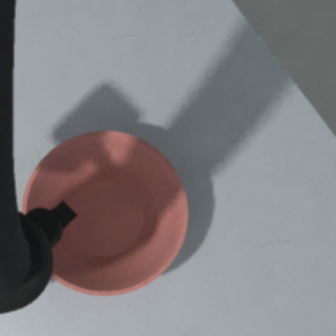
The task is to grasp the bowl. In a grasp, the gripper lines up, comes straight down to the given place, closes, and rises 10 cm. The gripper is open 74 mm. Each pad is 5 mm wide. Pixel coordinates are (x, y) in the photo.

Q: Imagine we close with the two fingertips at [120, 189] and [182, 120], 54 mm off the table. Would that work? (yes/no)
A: no
